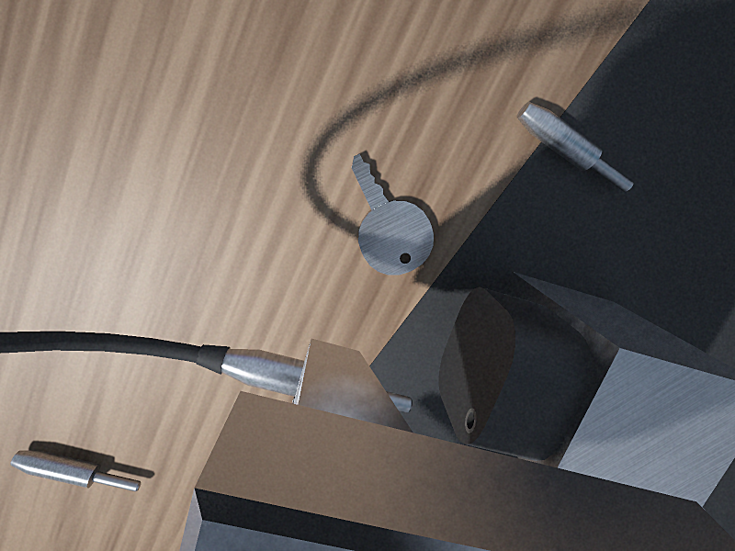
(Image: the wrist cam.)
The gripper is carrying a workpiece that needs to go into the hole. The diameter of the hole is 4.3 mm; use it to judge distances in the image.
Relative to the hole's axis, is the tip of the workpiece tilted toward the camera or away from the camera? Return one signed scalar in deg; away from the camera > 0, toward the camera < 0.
0

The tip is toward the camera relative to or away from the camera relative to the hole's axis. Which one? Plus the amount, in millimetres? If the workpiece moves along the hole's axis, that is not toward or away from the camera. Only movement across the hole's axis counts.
2 mm toward
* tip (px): (410, 405)
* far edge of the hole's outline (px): (467, 419)
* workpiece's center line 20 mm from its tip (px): (335, 387)
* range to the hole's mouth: 11.8 cm
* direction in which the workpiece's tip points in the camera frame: [0.95, 0.27, 0.13]
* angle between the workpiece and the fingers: 89 degrees
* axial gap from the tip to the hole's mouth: 18 mm
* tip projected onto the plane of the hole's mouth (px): (474, 420)
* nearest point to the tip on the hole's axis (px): (408, 405)
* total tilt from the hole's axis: 0 degrees
